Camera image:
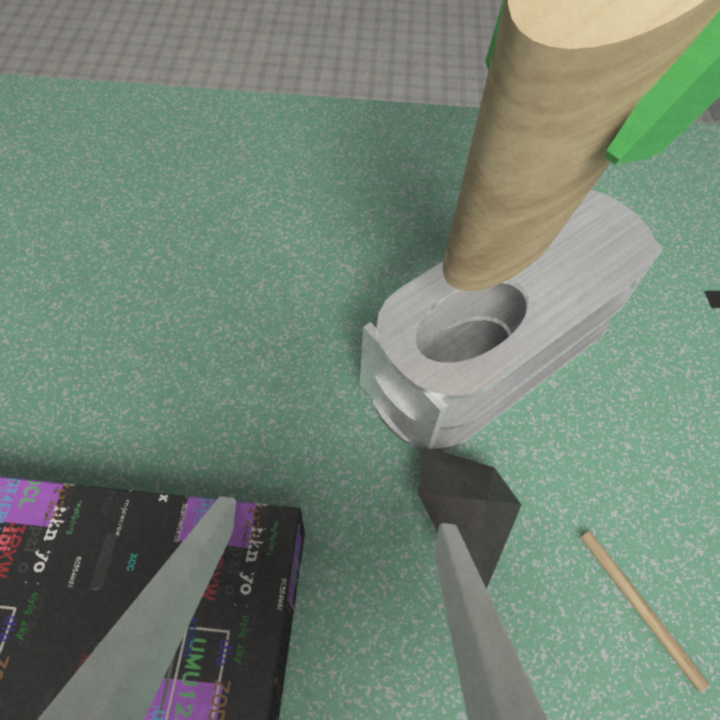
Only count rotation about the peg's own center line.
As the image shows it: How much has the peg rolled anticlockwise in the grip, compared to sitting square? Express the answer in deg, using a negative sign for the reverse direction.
-2
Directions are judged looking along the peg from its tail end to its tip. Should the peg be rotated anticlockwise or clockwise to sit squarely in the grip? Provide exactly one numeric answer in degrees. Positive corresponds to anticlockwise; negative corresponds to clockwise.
2
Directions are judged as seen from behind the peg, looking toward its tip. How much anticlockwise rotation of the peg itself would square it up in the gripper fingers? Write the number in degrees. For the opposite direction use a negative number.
2
